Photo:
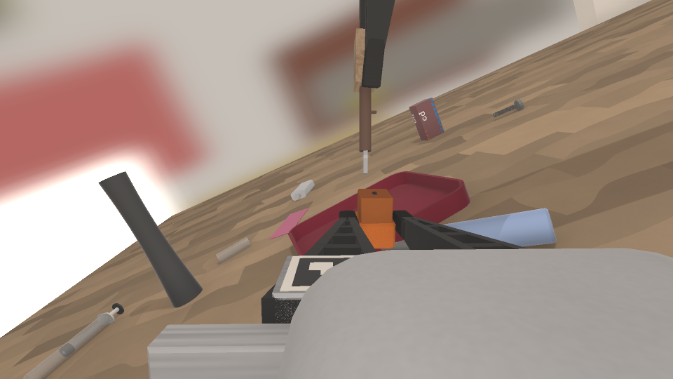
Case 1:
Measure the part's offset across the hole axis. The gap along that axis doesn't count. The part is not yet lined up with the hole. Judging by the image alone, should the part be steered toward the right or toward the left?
Toward the right

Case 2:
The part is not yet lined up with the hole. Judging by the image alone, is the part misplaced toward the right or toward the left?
Toward the left

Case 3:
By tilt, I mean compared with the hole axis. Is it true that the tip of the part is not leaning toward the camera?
No

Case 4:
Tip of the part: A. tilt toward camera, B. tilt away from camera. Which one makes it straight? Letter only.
B
